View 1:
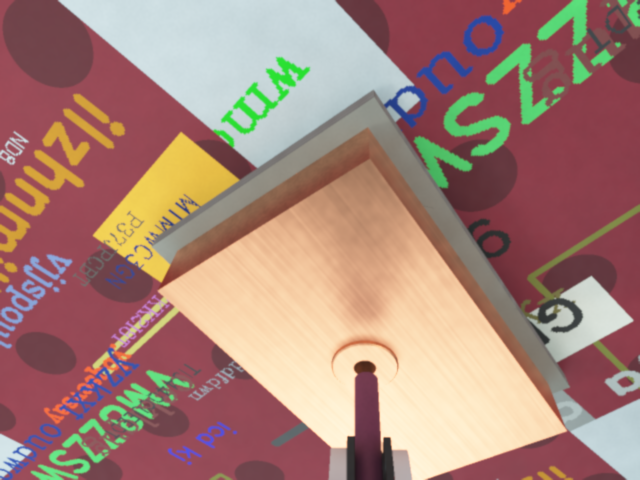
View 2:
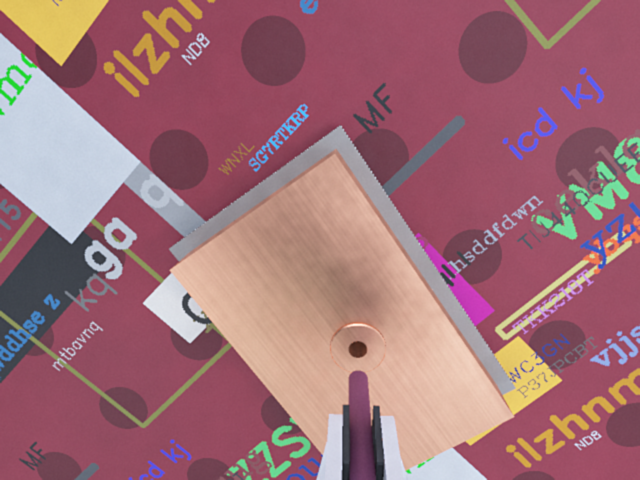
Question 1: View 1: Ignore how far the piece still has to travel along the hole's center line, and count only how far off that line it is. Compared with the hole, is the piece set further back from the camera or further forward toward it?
Further forward
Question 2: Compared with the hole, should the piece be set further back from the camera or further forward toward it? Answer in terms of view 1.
Further back
